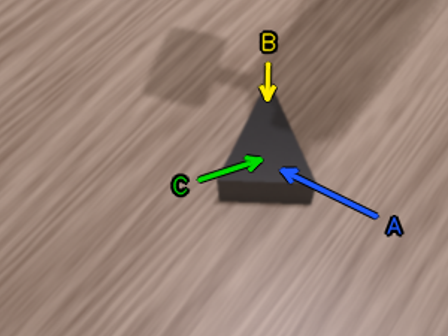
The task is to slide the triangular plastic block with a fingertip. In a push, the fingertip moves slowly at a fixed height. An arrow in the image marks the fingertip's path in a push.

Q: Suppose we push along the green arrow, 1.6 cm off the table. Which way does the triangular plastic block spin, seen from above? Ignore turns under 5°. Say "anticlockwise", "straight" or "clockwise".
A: anticlockwise
